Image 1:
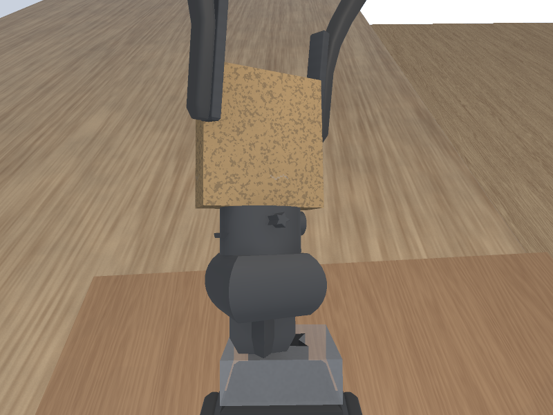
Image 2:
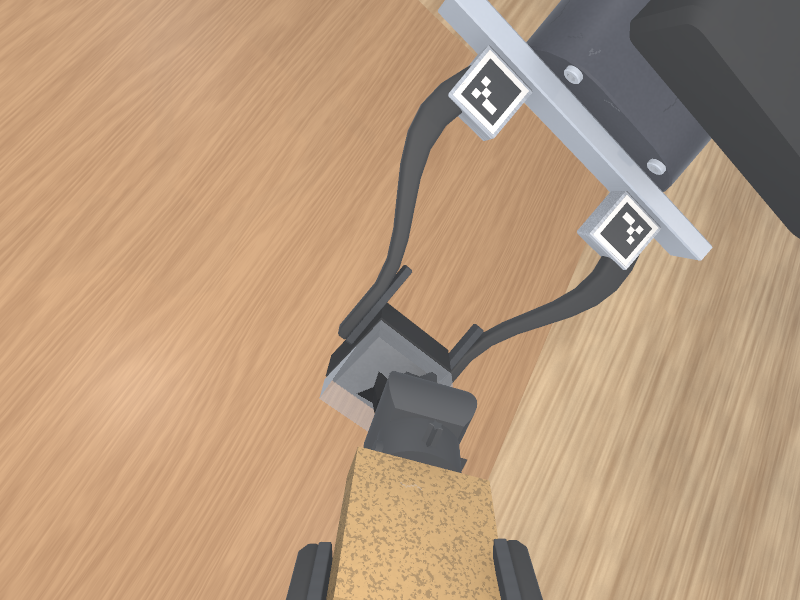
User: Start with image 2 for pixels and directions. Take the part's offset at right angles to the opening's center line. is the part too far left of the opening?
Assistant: no
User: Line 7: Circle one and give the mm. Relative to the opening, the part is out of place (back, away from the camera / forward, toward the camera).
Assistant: Forward, toward the camera, 4.0 mm
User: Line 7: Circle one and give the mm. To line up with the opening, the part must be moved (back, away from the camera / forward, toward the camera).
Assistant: Back, away from the camera, 4.0 mm
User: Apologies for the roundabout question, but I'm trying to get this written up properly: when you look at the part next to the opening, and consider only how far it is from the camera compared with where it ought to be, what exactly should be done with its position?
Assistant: Move it farther from the camera
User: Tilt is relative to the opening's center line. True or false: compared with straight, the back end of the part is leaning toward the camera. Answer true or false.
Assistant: false
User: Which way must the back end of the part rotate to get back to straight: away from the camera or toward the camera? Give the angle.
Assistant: Toward the camera, 2°
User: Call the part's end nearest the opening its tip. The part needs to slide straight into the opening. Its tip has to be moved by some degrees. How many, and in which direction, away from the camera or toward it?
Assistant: 2 degrees, away from the camera.
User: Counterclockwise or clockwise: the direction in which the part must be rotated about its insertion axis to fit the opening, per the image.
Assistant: clockwise
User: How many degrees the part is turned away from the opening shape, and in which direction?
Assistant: 23° counterclockwise
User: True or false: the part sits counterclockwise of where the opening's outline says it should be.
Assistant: True.
